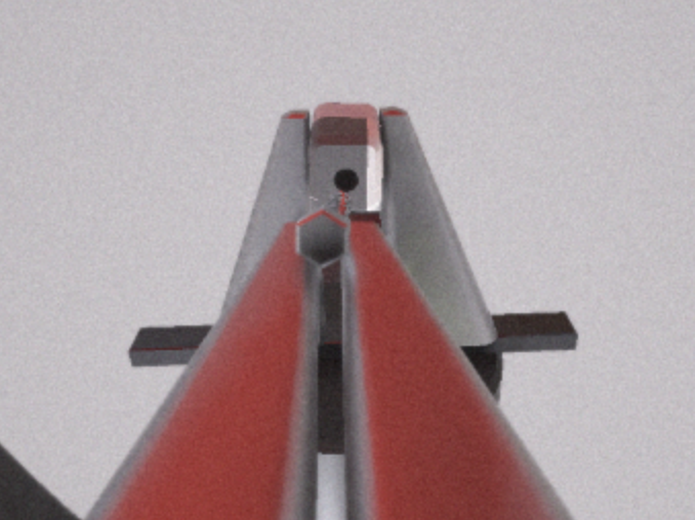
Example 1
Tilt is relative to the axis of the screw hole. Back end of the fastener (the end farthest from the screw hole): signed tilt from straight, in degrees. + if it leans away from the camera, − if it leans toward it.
-17°
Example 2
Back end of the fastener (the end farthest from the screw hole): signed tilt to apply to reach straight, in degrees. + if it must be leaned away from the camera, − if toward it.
17°
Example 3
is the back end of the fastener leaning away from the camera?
no
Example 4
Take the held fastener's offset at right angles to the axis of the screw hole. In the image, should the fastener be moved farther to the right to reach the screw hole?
Yes
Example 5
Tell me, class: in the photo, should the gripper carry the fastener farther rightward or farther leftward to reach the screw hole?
It should carry it farther rightward.
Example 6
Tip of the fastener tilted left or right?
Right
